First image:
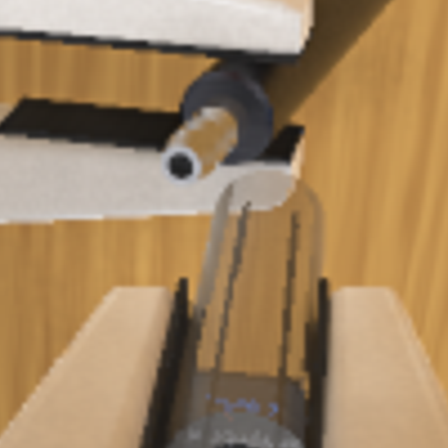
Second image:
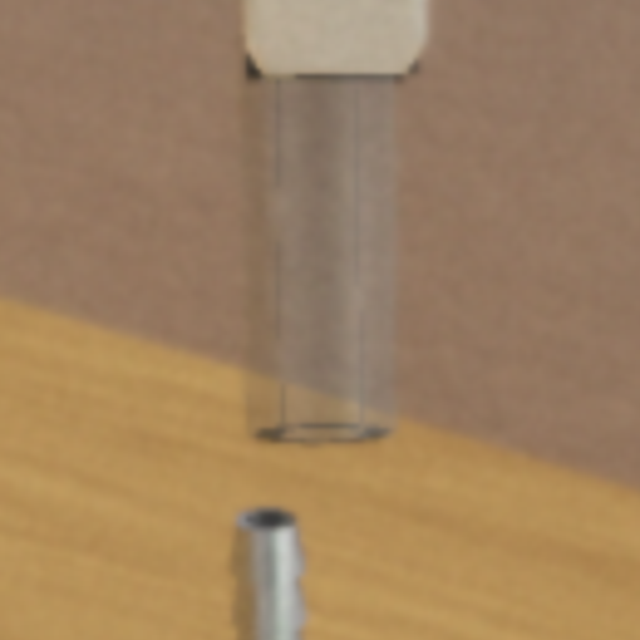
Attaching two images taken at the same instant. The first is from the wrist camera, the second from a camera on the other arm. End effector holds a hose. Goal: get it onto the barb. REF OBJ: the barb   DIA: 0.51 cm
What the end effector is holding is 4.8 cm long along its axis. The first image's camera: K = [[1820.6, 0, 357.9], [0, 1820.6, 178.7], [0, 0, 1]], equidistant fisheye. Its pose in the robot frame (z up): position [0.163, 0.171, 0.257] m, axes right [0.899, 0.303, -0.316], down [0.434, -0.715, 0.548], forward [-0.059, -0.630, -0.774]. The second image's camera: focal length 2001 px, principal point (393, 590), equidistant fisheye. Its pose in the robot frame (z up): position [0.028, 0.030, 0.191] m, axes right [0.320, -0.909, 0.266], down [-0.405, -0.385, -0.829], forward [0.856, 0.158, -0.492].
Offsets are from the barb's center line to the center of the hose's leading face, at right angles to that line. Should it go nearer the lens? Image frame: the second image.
Yes

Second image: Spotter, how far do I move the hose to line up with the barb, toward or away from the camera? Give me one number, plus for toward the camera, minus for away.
+9.2 mm
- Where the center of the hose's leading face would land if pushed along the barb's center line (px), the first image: (275, 213)
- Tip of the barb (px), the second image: (266, 519)
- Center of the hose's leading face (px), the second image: (321, 433)
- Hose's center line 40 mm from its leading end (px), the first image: (243, 424)

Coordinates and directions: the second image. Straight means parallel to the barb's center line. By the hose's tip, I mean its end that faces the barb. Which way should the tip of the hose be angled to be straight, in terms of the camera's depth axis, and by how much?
Away from the camera, 13°
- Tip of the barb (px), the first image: (180, 166)
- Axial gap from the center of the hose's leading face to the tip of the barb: 2.3 mm
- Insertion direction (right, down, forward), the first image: [0.22, -0.33, 0.92]
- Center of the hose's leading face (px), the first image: (269, 222)
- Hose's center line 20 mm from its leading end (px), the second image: (317, 140)
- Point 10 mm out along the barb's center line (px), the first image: (145, 202)
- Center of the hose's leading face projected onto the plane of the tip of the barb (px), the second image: (322, 465)

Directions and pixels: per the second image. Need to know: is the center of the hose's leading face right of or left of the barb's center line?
Right

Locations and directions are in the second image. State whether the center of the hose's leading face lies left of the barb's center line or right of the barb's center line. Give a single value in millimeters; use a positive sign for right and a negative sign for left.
3.8
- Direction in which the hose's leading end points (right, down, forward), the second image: [0.01, 0.98, 0.22]
